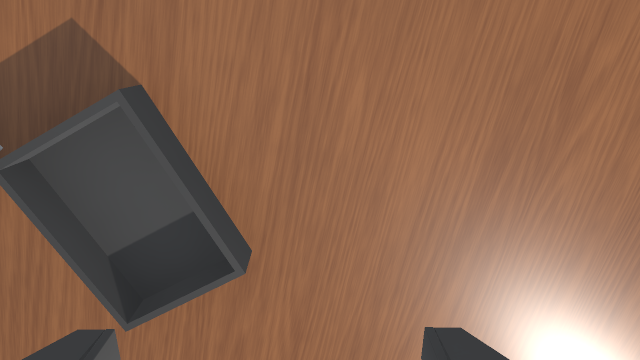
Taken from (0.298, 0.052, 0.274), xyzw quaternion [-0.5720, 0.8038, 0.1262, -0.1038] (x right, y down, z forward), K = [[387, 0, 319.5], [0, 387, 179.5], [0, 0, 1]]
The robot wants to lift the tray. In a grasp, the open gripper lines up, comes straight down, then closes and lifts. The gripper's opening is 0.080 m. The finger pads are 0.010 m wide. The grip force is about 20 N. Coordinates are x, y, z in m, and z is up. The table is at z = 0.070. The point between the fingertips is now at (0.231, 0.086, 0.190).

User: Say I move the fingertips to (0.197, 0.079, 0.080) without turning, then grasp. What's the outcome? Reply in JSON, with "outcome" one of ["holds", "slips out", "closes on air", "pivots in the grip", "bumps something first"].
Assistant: {"outcome": "bumps something first"}

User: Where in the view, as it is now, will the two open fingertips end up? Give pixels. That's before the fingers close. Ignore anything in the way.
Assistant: (252, 244) and (395, 244)

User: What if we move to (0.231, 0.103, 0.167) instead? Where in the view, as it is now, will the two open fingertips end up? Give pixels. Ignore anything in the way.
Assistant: (105, 306) and (353, 305)

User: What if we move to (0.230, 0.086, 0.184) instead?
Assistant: (132, 330) and (416, 328)

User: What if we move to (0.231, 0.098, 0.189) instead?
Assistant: (80, 352) and (377, 350)

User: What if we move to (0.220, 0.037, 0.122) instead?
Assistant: (310, 216) and (495, 217)
